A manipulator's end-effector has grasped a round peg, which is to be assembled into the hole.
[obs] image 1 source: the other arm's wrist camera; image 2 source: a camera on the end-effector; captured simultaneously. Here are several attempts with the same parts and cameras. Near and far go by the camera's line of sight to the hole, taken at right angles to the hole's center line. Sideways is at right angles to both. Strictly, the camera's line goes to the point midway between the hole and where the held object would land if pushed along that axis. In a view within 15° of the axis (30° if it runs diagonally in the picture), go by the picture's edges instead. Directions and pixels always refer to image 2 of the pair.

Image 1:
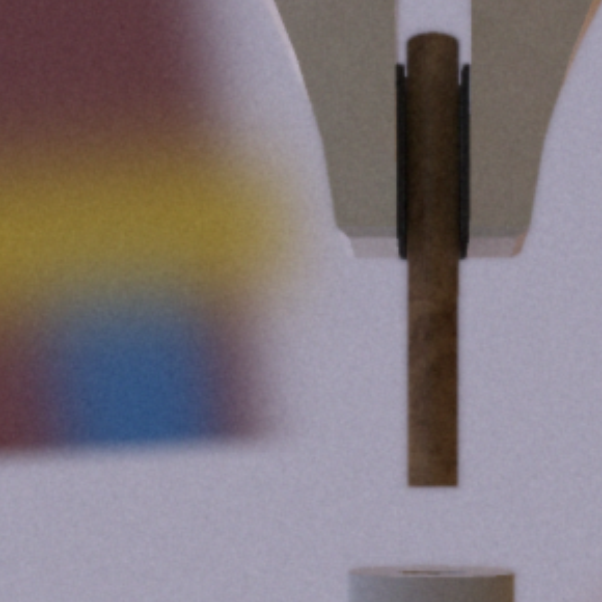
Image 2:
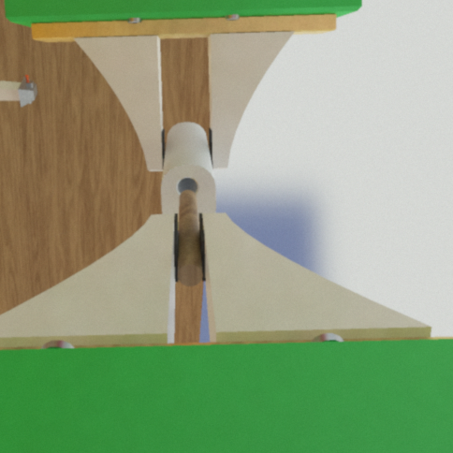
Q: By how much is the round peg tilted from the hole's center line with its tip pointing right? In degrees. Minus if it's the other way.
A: 0.0
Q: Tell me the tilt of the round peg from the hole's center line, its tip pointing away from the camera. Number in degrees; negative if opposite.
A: 0.0
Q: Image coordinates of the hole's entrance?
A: (187, 187)
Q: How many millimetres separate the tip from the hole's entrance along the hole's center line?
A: 8.5 mm

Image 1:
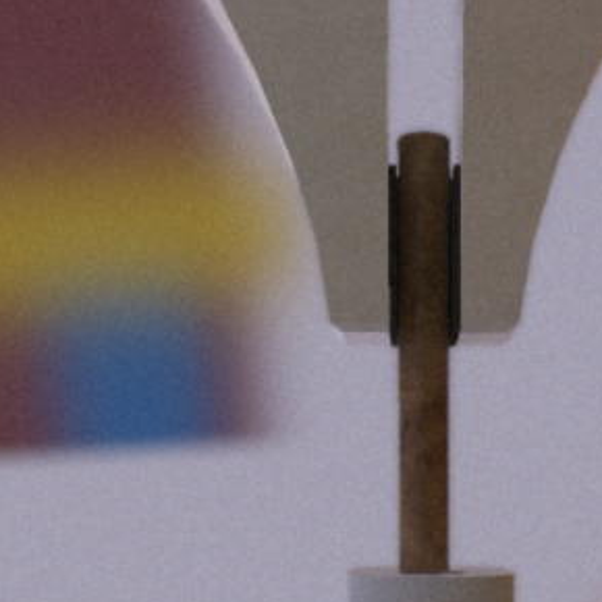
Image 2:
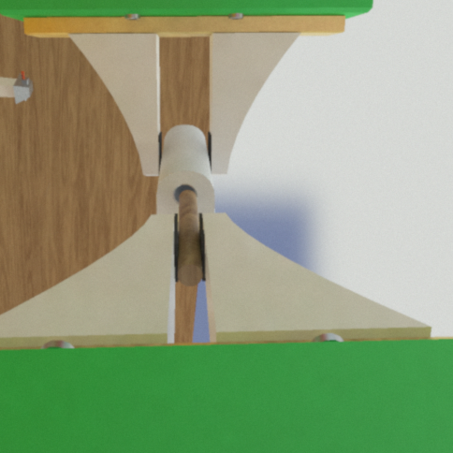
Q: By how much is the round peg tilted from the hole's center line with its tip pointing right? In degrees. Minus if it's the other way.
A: 0.0
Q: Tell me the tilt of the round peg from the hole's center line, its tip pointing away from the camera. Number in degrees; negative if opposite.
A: 0.0
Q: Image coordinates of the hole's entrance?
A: (184, 195)
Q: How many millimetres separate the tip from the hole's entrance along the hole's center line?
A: 0.2 mm

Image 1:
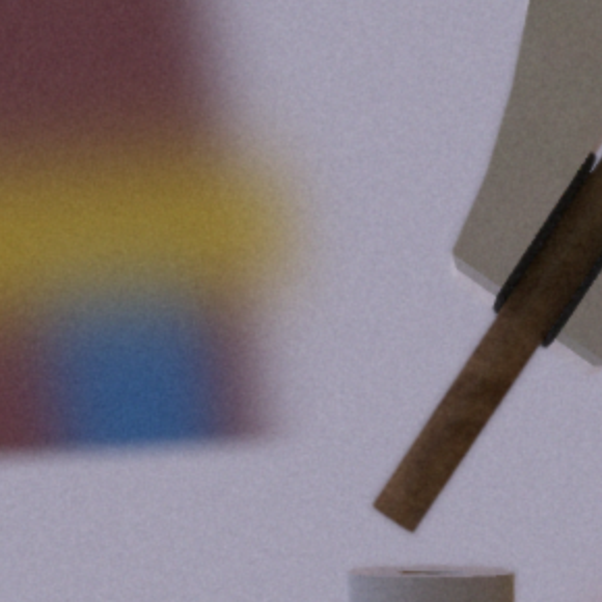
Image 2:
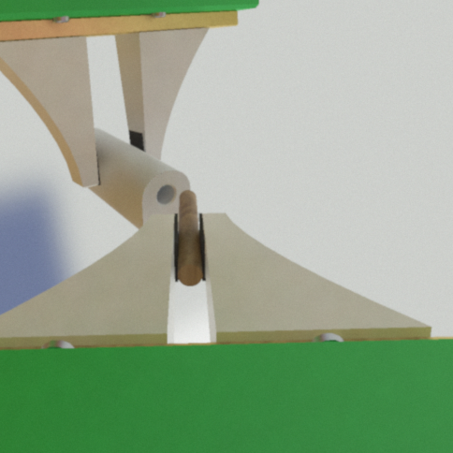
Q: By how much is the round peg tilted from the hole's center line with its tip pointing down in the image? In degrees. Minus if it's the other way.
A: -19.3
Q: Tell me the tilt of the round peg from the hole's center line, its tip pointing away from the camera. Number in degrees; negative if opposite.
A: 28.8
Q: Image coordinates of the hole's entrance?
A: (166, 195)
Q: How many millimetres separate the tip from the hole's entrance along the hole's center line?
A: 5.3 mm

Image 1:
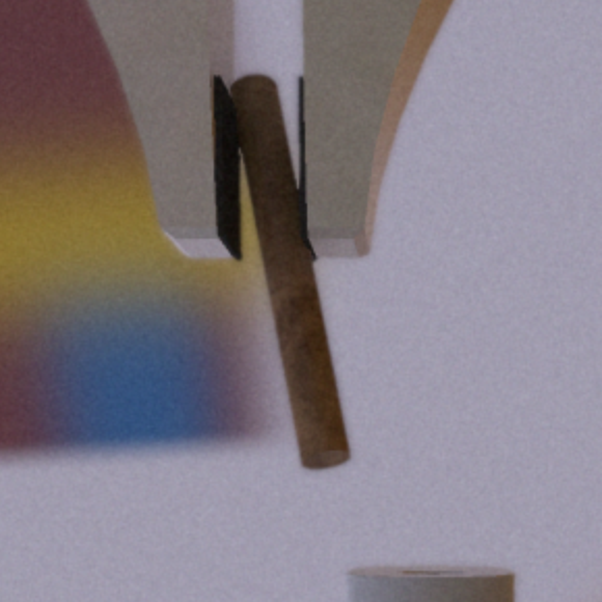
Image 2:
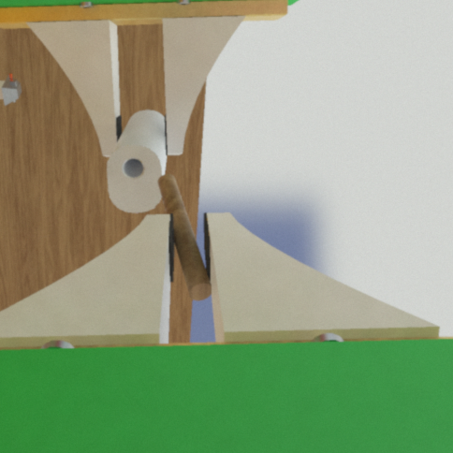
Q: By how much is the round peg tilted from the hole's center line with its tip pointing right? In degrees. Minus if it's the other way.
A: -15.0
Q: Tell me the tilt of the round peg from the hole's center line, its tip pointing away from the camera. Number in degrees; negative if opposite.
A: -12.6
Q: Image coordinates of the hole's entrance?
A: (133, 168)
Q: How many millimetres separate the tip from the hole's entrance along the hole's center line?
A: 11.2 mm

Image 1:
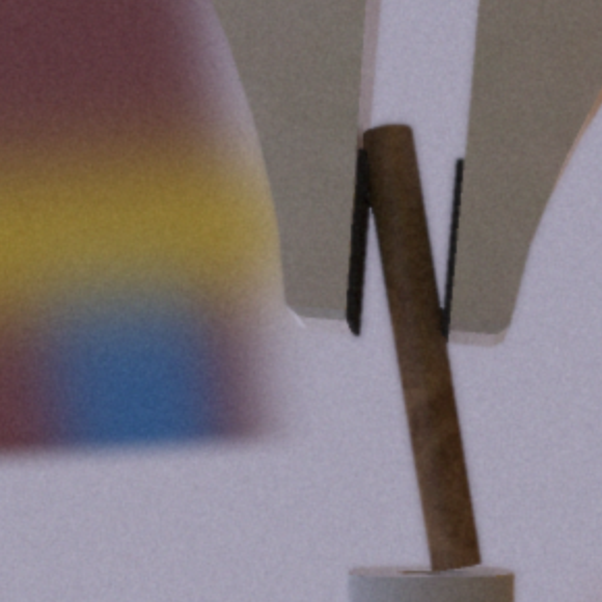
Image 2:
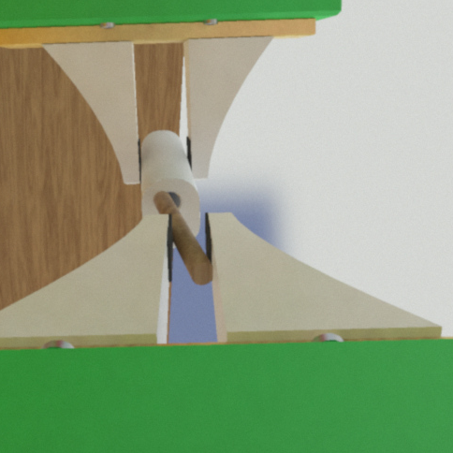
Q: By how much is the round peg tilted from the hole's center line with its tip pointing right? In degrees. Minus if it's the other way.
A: -9.4
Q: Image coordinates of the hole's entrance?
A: (170, 202)
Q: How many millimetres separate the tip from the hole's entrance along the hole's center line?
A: 0.6 mm

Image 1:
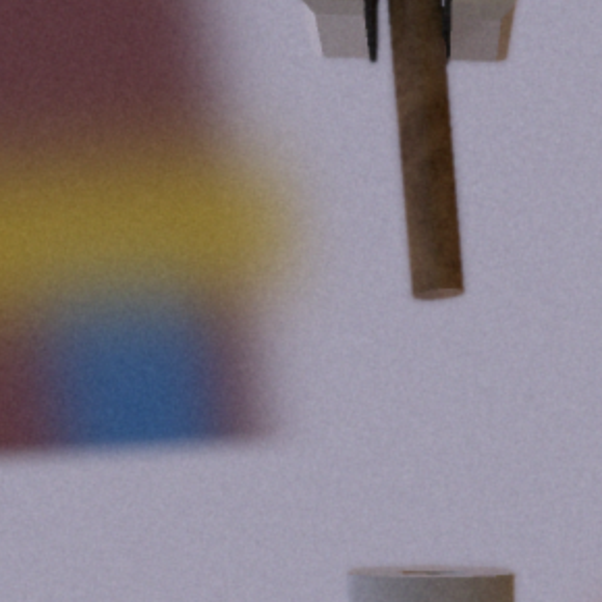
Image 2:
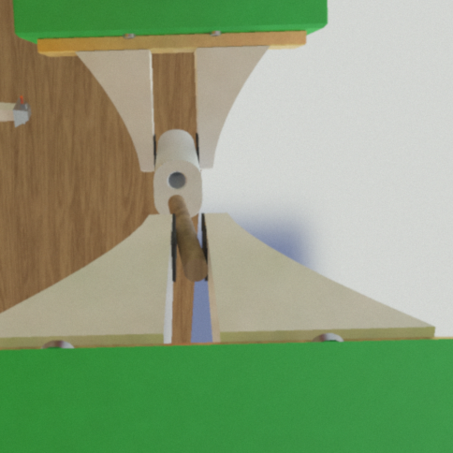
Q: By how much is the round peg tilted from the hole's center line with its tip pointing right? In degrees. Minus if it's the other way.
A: -4.9
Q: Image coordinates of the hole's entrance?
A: (177, 180)
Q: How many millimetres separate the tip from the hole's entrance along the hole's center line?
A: 26.9 mm
